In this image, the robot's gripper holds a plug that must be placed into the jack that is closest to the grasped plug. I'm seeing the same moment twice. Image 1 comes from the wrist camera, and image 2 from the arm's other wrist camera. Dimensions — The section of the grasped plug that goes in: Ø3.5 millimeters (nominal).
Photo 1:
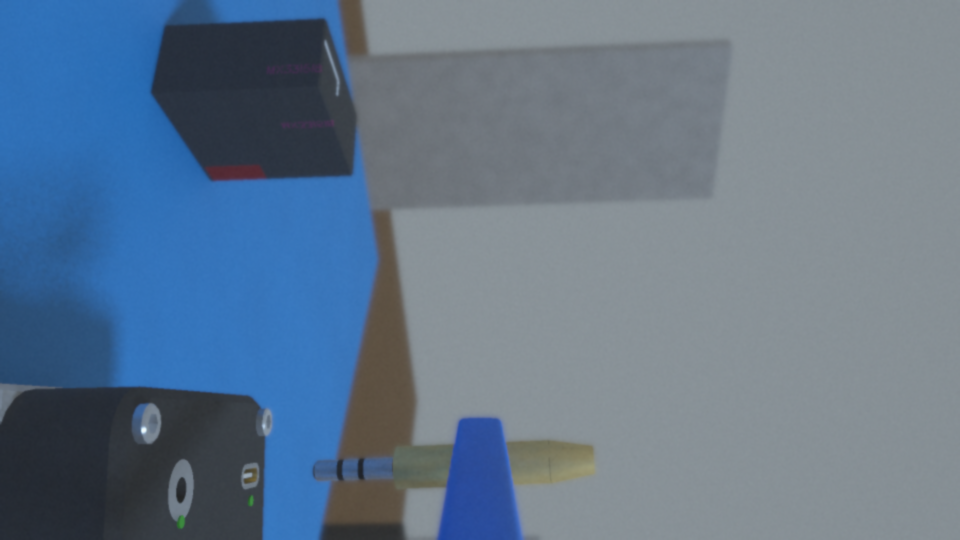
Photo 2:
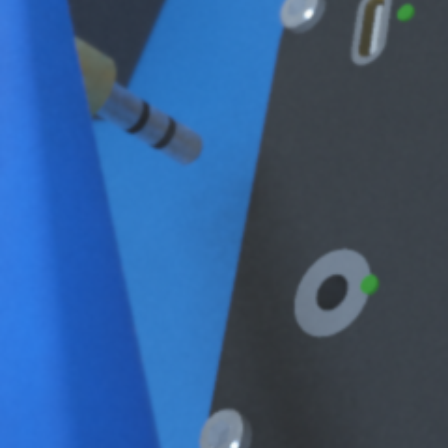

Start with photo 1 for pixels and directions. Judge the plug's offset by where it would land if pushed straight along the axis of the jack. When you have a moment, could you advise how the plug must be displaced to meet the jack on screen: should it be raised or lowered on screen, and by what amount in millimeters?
Lowered, 2.7 mm
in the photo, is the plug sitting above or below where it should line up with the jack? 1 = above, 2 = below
1
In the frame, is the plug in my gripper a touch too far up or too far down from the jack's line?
up
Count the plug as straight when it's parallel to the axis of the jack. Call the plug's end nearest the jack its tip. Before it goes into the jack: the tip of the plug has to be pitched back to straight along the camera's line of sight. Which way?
Toward the lens
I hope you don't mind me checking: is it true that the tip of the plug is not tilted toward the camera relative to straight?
Yes
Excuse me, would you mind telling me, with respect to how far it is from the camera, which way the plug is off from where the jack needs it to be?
Too far from the camera
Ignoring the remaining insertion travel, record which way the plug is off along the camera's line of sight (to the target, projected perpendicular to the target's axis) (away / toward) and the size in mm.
Away, 5.8 mm
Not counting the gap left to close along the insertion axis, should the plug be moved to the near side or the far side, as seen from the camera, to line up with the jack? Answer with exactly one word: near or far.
near
